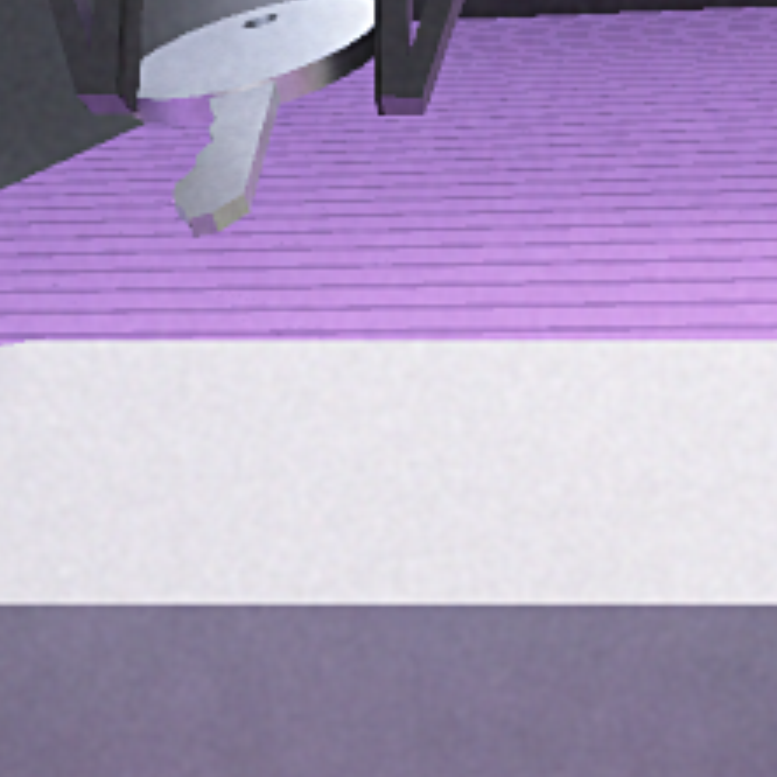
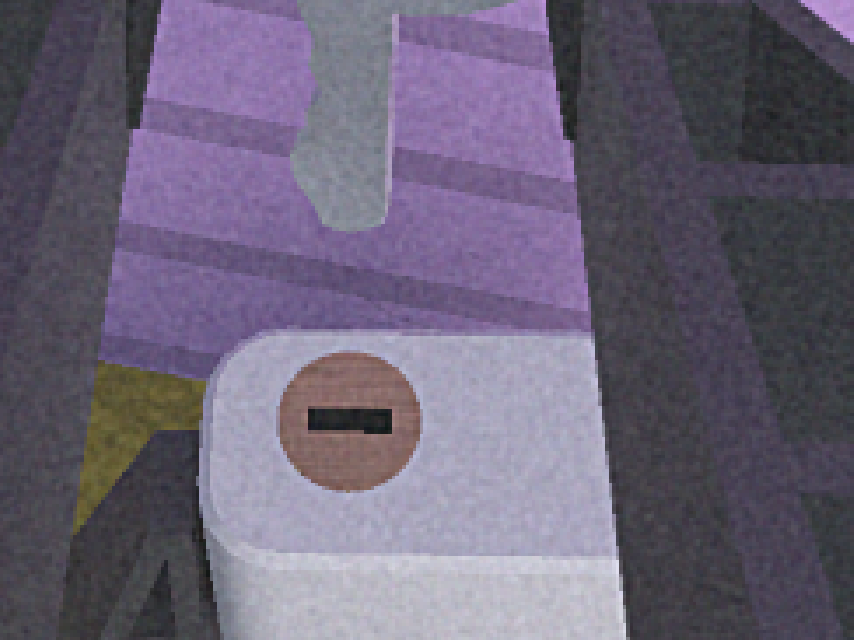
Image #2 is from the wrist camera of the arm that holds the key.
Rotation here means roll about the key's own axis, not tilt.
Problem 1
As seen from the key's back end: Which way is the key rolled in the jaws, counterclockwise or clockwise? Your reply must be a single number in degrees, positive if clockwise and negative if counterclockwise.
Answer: 15.4
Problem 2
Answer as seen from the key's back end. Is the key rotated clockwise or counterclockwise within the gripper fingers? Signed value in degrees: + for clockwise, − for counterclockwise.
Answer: 15.4
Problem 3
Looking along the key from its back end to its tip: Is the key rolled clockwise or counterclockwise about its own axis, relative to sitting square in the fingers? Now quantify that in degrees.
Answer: 15.4° clockwise
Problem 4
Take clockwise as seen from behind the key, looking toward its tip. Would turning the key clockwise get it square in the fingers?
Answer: No
